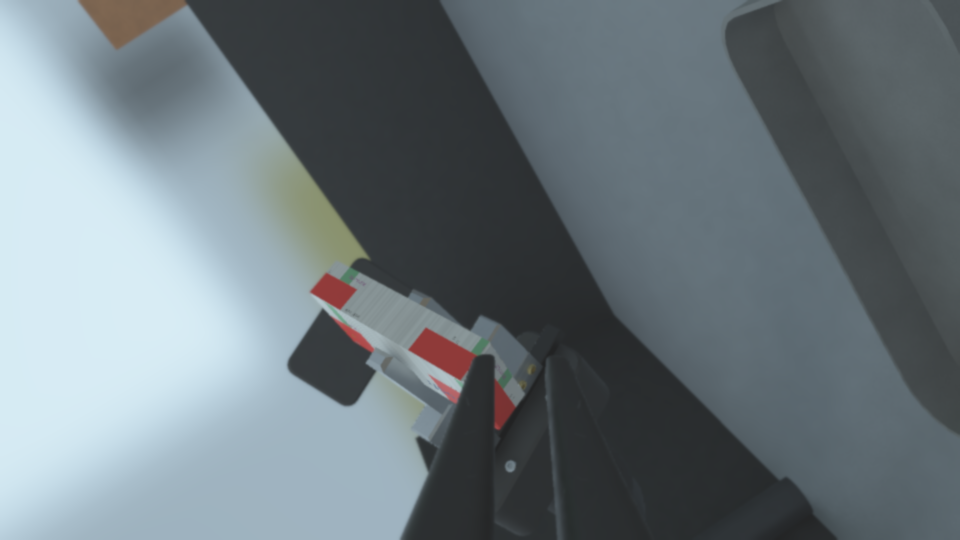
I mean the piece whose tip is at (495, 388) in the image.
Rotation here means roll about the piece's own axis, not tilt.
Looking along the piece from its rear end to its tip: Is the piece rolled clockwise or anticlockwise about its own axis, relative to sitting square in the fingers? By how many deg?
Anticlockwise, 8 deg
